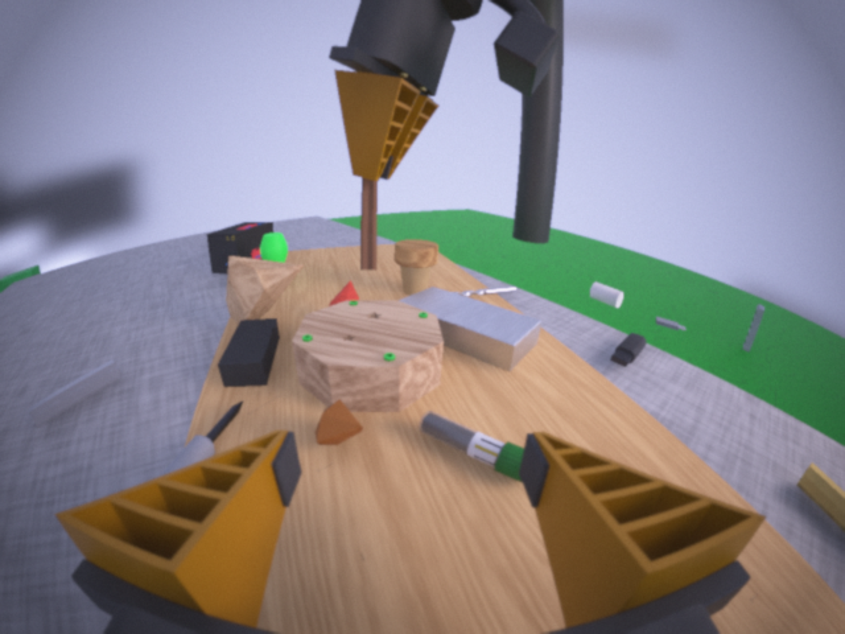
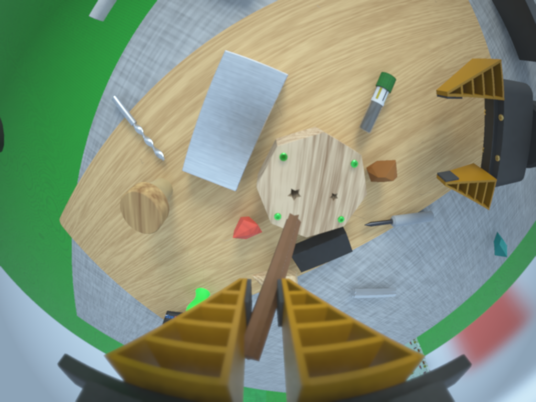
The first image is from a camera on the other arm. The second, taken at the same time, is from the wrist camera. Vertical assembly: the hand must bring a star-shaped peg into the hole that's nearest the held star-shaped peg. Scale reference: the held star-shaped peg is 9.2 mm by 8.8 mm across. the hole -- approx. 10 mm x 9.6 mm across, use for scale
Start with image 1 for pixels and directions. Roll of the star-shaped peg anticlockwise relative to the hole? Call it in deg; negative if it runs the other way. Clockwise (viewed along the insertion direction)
3

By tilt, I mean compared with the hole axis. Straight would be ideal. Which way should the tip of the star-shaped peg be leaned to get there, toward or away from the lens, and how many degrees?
Away from the lens, 18°

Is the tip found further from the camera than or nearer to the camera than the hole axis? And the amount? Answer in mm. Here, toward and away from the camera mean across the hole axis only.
further, 4.4 mm

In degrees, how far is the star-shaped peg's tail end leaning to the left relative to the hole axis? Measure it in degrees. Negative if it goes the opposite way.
-1

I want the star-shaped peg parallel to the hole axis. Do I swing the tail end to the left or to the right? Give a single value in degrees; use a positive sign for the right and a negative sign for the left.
-1

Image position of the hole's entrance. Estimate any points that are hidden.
(373, 315)

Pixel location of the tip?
(368, 270)

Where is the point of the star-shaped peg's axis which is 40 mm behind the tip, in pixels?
(369, 199)

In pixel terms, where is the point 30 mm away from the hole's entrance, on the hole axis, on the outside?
(372, 265)

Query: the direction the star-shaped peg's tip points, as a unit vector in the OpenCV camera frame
[-0.01, 0.99, 0.12]

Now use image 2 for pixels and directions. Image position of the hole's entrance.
(294, 194)

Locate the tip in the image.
(293, 218)

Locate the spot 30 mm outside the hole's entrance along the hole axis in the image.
(300, 216)

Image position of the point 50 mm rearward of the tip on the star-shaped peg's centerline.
(271, 287)

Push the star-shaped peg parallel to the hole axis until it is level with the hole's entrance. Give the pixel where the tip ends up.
(289, 199)

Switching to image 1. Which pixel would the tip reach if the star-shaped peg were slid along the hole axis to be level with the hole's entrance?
(369, 312)
